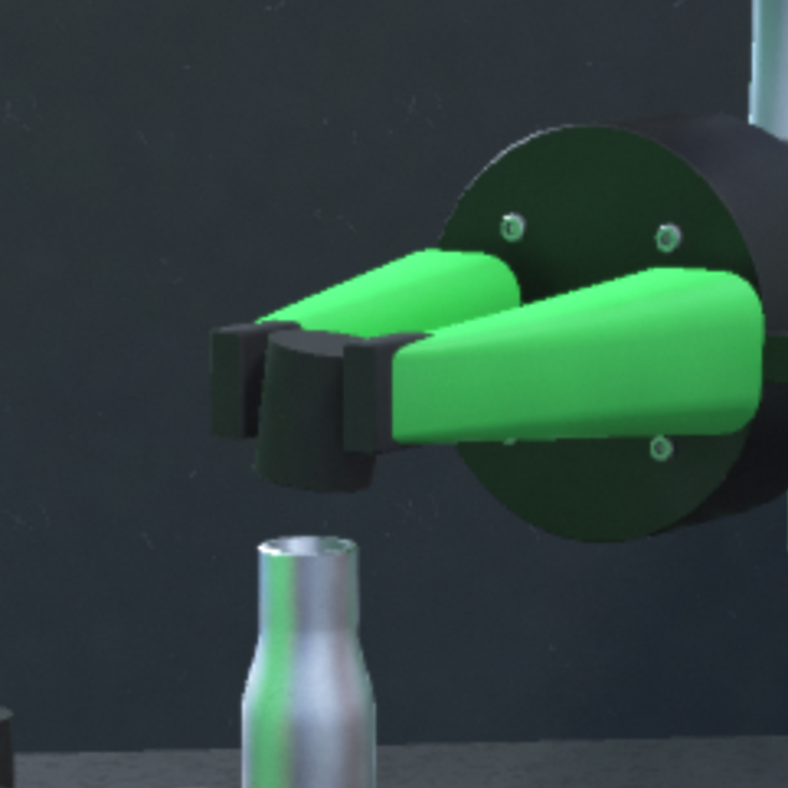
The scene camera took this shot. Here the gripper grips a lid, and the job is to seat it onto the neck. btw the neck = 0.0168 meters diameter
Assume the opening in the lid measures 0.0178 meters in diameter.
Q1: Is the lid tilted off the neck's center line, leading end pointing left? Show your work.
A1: Leading end at [313, 477]
20 mm back along its center line: [327, 360]
If it were straight, that would be at [313, 358]
The difference has a component of 14.0 px right
At about 5.93 px/mm, that's 14.0 / 5.93 = 2.4 mm
Its upper end leans asin(2.4 / 20) = 7° that way, so its leading end points left
Answer: yes
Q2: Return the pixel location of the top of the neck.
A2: [308, 545]
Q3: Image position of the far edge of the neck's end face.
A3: [308, 536]
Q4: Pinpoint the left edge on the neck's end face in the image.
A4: [259, 545]
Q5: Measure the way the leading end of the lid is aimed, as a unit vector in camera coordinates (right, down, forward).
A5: [-0.11, 0.91, 0.40]
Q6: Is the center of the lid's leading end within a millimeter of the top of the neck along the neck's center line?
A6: no
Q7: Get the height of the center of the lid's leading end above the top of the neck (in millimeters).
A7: 10.8 mm
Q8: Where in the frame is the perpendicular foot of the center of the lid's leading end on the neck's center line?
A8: [308, 481]
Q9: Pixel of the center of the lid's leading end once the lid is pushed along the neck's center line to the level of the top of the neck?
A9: [313, 540]
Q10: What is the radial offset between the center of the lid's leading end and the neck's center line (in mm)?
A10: 4.8 mm
